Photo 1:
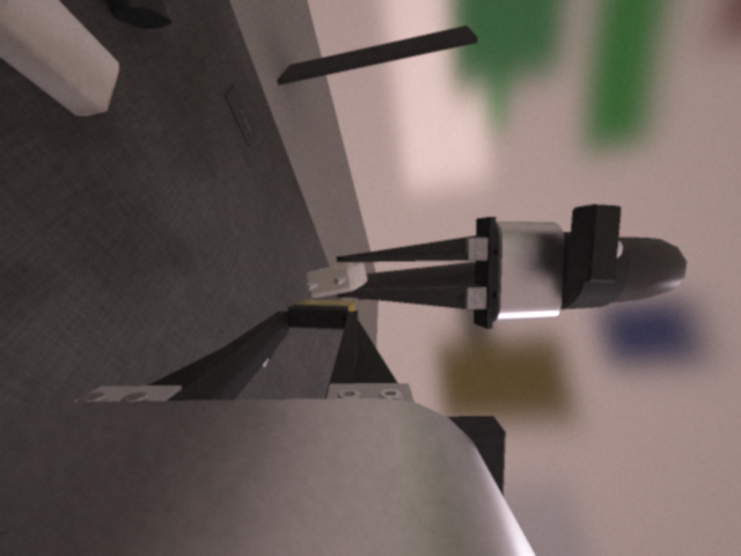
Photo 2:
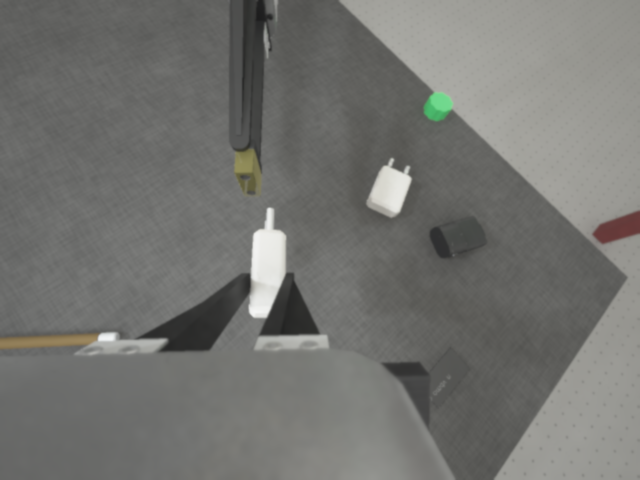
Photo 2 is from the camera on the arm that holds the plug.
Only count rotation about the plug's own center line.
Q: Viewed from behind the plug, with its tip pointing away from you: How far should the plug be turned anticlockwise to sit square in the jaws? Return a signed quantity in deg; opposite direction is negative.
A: +12
